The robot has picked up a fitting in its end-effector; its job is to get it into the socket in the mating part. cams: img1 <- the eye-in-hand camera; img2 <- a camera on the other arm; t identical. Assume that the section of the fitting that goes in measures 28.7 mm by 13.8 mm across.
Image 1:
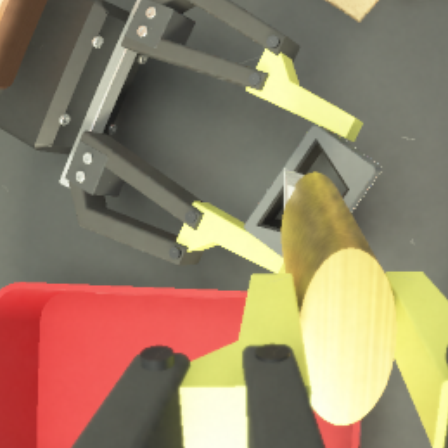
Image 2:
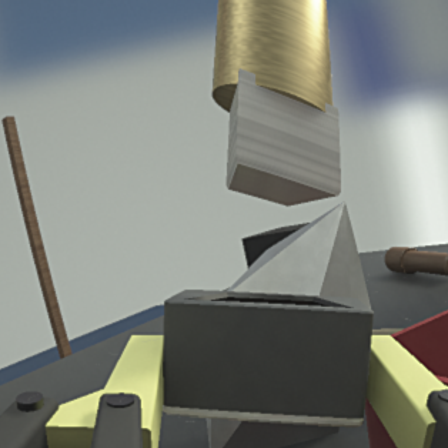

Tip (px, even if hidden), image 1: [307, 214]
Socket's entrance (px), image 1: [308, 198]
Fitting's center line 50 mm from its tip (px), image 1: [326, 273]
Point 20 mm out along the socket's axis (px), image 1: [295, 202]
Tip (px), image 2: [274, 189]
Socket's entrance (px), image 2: [269, 298]
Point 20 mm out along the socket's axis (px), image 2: [273, 208]
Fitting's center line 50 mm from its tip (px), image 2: [275, 25]
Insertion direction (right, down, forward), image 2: [-0.03, 0.98, 0.19]
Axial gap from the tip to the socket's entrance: 24.8 mm
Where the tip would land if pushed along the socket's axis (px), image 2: [270, 296]
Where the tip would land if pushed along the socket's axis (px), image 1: [321, 208]
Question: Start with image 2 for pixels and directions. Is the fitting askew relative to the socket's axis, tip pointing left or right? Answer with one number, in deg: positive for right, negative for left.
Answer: 0.3
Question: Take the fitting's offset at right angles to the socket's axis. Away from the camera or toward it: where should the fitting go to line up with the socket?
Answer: Toward it
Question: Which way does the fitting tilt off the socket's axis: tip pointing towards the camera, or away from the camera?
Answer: Towards
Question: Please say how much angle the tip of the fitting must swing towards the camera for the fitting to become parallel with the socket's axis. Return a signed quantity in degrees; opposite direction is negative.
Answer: -18.7
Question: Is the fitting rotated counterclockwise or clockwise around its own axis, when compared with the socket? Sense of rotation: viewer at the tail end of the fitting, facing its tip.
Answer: Counterclockwise
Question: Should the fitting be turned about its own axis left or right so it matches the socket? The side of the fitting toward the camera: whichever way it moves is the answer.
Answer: Left
